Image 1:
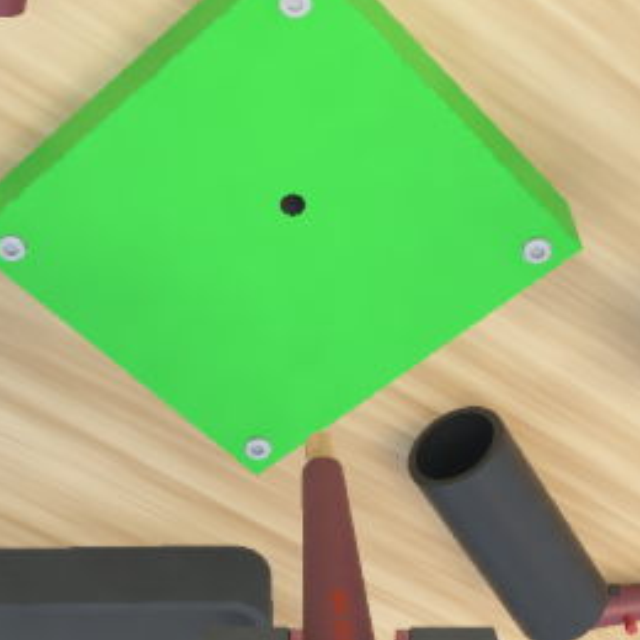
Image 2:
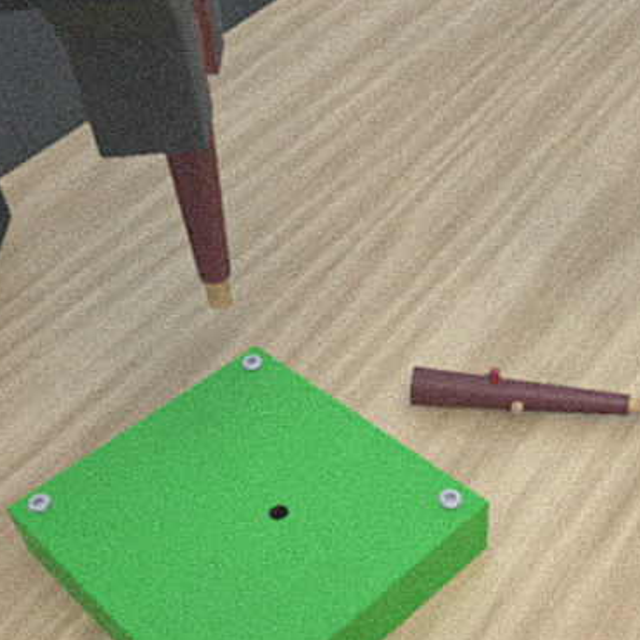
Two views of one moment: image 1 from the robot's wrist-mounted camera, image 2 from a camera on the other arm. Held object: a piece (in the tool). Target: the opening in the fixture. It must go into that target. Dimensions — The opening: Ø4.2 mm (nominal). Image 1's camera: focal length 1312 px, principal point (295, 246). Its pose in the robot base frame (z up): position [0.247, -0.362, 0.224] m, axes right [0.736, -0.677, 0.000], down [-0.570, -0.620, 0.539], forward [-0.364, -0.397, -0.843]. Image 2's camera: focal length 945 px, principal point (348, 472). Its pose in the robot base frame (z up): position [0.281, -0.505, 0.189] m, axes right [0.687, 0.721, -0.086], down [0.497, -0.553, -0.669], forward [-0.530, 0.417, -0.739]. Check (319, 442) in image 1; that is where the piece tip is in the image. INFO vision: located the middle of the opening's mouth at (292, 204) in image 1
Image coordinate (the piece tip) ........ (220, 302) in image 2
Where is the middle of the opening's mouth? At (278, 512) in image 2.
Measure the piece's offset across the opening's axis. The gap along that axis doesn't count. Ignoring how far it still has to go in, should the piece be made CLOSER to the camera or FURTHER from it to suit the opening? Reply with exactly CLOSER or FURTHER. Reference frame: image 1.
CLOSER

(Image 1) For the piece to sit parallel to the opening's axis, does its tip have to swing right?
Yes

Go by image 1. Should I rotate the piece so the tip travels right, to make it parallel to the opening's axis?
Yes

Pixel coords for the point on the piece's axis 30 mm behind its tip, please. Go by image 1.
(337, 625)

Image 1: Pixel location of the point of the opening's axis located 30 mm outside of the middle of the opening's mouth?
(292, 314)

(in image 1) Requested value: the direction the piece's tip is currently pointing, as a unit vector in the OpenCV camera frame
[-0.04, -0.51, 0.86]

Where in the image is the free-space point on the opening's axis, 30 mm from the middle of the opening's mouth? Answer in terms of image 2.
(254, 405)

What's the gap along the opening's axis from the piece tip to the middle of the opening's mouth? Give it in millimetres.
55.6 mm

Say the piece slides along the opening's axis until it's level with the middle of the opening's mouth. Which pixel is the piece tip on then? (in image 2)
(272, 526)

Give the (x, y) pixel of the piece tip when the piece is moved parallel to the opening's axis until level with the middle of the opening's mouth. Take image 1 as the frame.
(314, 211)
